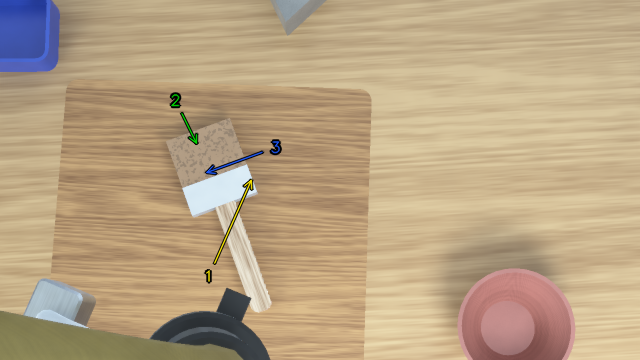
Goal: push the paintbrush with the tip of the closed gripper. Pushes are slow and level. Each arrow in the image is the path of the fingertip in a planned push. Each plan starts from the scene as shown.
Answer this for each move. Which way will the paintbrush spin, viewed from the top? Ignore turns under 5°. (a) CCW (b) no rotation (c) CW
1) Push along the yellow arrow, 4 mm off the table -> a
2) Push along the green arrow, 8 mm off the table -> b
